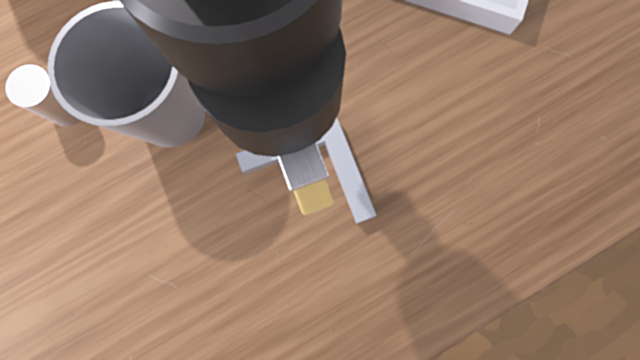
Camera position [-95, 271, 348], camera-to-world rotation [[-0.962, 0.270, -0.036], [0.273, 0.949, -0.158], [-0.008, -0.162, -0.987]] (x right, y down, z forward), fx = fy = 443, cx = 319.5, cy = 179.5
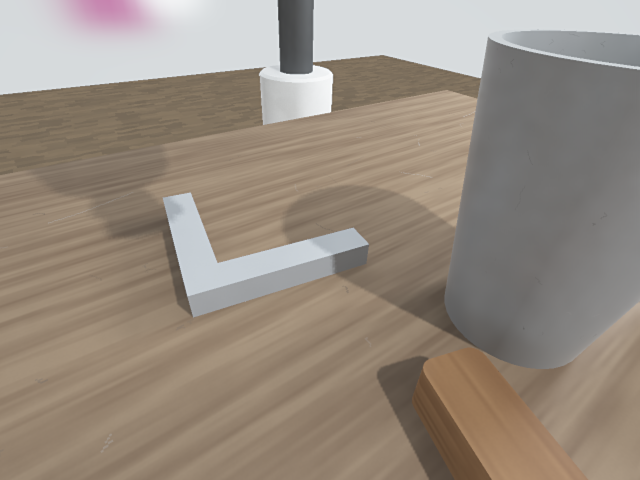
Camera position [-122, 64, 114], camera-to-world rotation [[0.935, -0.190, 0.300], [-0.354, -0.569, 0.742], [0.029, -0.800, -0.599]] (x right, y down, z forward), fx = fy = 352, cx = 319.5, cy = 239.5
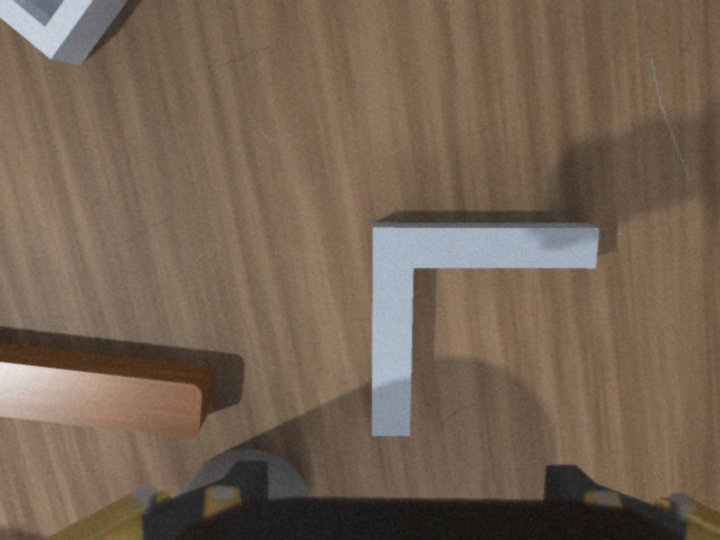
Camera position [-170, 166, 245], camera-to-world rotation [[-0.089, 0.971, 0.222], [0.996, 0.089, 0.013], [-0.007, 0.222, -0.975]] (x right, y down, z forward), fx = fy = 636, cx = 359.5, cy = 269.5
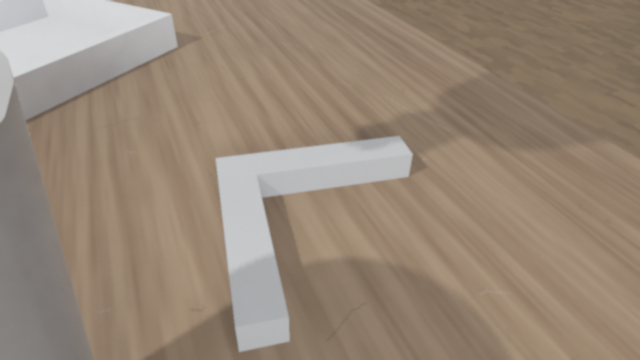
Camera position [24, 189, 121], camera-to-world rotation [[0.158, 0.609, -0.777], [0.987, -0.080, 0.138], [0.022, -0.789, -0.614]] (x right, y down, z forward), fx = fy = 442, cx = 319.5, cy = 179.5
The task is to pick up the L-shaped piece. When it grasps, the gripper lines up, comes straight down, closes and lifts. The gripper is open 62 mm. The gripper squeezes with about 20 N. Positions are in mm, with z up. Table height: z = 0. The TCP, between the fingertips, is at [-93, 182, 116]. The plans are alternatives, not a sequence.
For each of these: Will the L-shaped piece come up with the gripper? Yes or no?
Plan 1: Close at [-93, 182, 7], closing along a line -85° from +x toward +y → Yes
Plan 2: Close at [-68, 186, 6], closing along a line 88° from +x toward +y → Yes
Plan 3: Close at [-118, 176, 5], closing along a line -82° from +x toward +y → No
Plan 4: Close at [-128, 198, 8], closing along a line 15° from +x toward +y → Yes
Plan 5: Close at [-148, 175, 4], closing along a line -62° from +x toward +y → No
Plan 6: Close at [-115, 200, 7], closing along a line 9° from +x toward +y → Yes
